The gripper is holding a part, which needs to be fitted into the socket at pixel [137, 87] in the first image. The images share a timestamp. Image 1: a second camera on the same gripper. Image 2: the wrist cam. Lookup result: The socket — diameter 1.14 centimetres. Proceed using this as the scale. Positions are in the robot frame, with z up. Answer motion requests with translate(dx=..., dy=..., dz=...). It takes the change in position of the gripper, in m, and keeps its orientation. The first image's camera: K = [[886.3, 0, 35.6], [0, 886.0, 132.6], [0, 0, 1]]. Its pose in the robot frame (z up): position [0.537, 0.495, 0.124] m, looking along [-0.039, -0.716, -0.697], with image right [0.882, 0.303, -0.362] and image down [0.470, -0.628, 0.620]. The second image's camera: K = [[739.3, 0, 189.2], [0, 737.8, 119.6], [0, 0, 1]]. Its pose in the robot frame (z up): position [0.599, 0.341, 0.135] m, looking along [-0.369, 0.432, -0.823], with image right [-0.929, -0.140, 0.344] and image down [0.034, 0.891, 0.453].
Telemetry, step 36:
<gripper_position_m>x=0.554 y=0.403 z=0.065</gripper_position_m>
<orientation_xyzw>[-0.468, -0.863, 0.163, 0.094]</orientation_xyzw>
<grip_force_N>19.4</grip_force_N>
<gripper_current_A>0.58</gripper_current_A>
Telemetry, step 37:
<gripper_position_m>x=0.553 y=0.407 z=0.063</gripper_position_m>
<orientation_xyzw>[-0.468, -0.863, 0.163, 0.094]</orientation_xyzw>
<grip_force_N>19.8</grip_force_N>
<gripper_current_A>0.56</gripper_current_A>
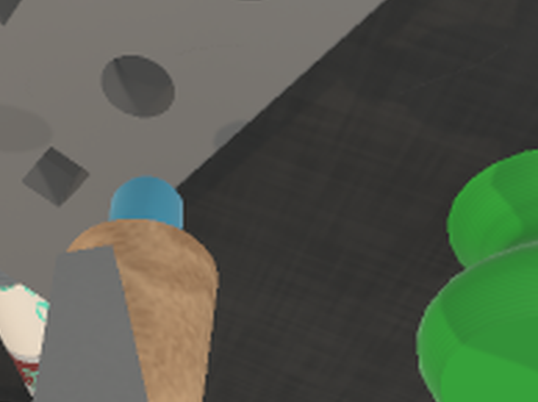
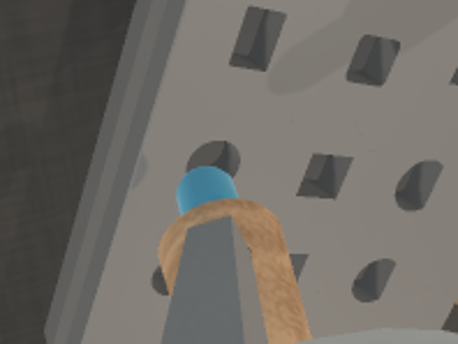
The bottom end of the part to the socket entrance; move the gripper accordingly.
translate(dx=-0.008, dy=0.005, dz=-0.014)
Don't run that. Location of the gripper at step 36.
x=0.554 y=0.403 z=0.065
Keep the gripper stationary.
translate(dx=0.000, dy=0.000, dz=0.000)
